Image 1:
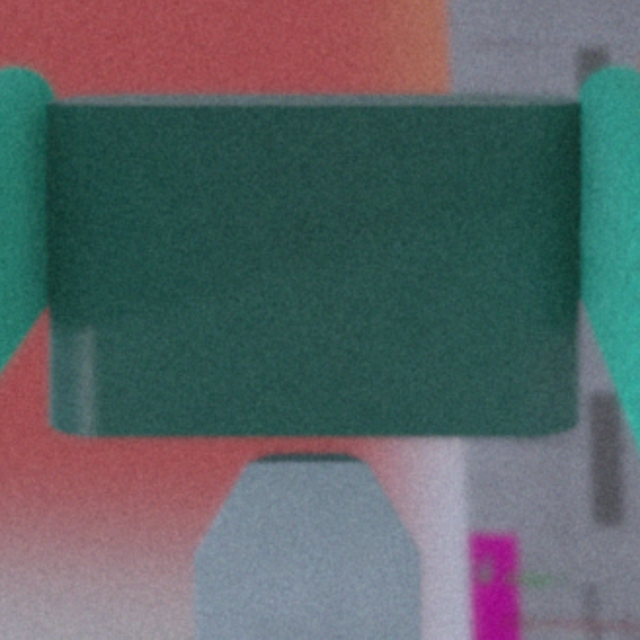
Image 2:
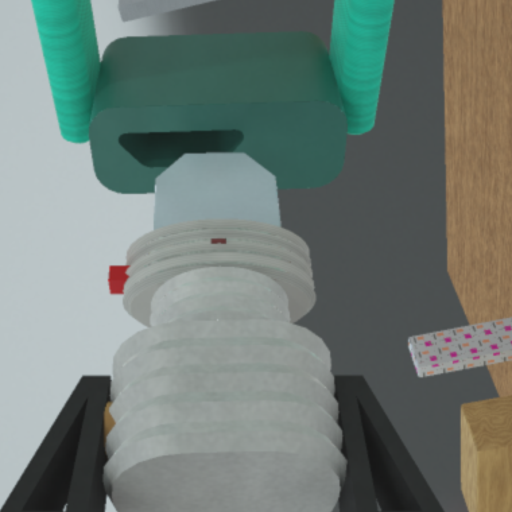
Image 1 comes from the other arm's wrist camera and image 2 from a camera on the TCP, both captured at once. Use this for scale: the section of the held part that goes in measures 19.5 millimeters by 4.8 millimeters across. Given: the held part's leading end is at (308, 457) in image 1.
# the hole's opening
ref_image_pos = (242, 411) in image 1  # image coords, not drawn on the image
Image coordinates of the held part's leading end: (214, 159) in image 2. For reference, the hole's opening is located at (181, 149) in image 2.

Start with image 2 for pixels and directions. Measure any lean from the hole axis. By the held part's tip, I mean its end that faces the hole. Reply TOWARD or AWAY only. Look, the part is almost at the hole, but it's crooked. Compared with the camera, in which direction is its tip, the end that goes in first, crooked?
TOWARD
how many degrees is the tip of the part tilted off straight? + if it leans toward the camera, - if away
+4°
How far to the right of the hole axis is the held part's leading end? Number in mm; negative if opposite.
5.7
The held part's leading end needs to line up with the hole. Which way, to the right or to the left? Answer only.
left
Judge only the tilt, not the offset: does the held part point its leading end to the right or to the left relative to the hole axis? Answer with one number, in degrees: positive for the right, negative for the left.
0
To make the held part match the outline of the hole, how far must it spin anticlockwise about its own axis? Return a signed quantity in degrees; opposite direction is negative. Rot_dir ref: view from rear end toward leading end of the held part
1
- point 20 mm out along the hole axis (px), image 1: (243, 638)
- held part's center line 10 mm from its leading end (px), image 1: (308, 568)
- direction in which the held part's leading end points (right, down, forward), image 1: [0.00, -0.99, -0.11]
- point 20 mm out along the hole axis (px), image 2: (180, 218)
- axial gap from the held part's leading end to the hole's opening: 4.0 mm
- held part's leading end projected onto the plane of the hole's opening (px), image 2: (214, 146)
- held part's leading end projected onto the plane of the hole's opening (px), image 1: (307, 411)
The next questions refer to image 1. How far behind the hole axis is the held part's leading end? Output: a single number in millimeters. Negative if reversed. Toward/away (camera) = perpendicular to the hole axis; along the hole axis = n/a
-0.8
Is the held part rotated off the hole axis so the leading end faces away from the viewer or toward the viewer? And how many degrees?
4 degrees toward
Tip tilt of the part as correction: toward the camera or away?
As correction, the tip should be tilted 4° away from the camera.
